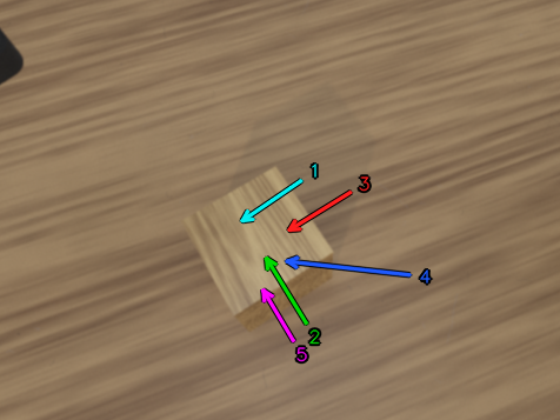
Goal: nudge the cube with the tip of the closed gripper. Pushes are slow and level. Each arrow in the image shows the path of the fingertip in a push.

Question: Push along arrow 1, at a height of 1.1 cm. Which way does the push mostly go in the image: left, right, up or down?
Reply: left

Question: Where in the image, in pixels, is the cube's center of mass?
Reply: [262, 251]

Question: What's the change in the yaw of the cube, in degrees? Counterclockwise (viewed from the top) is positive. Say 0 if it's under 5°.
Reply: 38
